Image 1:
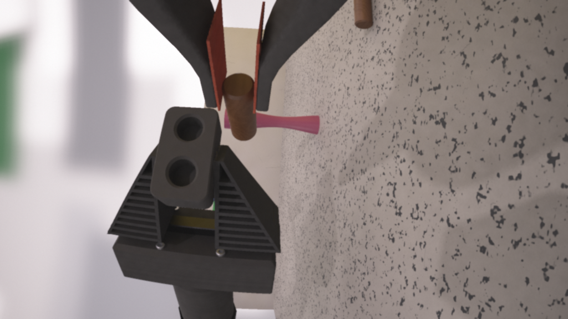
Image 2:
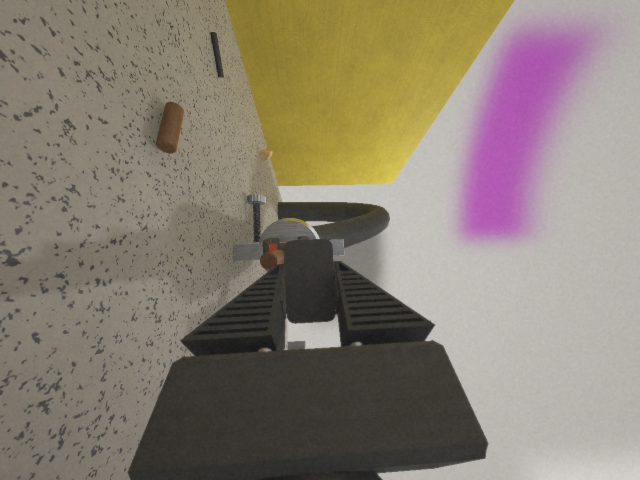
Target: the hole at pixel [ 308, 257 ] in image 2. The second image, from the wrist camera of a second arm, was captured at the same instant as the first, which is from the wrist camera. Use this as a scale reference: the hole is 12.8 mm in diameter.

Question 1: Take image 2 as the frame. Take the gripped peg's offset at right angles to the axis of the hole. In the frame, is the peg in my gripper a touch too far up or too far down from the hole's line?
down

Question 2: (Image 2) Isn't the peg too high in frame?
No

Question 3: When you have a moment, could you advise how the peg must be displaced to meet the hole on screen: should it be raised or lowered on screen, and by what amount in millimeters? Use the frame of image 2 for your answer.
Raised, 2.4 mm

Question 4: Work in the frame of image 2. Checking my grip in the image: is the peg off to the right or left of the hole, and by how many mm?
Left, 26.1 mm

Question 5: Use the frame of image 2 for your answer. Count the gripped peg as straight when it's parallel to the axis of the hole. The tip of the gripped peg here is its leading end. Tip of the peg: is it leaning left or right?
Left.

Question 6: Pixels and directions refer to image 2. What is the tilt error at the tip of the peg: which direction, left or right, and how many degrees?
Left, 3°
